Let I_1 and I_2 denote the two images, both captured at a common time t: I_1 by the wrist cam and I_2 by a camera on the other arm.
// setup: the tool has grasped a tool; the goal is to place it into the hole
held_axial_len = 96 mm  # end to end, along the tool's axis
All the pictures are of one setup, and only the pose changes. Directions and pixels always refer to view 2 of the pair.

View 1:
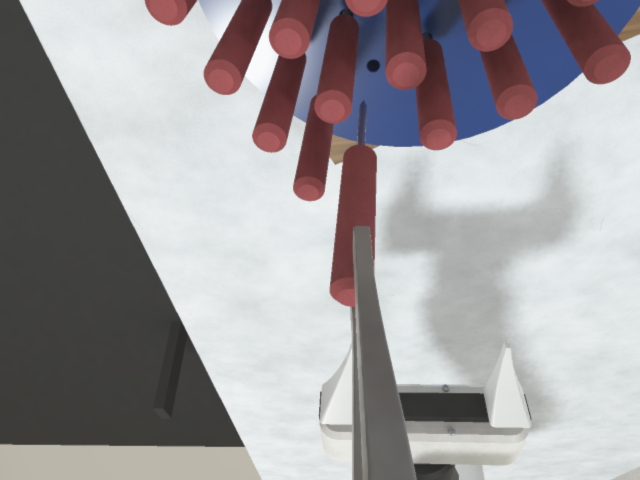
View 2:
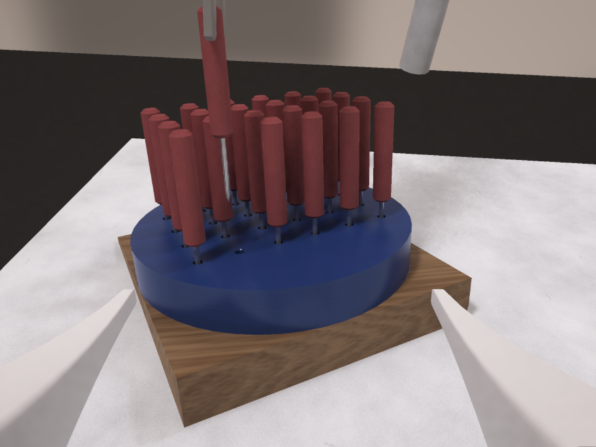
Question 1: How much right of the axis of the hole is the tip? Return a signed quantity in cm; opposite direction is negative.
-0.3
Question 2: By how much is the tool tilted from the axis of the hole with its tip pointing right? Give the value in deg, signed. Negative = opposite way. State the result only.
0
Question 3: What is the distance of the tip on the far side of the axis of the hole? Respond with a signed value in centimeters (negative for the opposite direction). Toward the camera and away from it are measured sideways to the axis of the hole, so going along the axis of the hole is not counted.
0.1
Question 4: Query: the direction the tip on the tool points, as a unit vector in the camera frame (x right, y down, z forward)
[0.04, 0.92, 0.39]

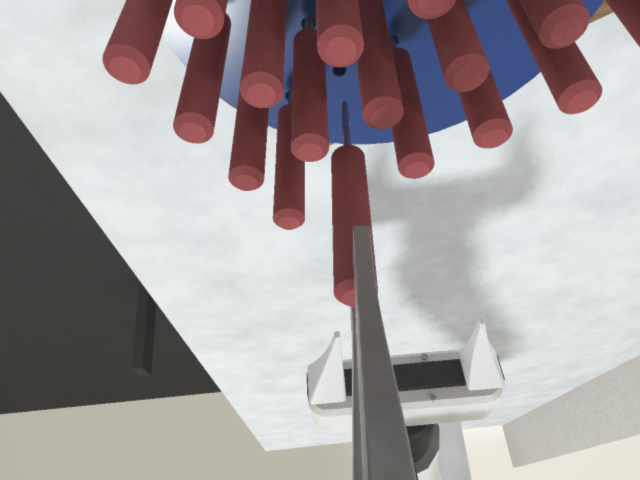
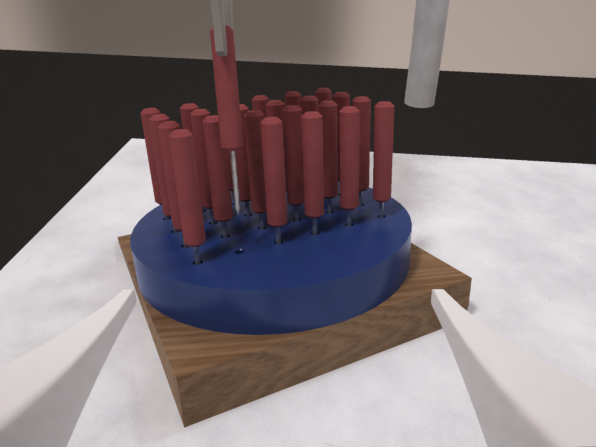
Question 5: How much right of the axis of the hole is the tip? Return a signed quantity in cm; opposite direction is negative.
0.1
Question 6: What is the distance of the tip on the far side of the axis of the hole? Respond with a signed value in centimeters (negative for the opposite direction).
0.1
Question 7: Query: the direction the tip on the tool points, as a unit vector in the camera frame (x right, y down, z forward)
[0.05, 0.96, 0.28]
